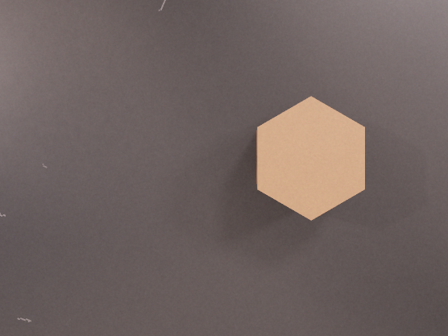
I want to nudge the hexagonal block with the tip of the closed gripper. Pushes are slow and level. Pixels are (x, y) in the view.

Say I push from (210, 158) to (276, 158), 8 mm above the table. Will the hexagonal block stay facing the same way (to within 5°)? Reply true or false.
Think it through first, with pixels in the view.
In the view, it goes mostly right.
The center of mass is at (305, 157).
The push's line passes through the center of mass.
Pushing right, through the center of mass, slides it with almost no turn.
Answer: true
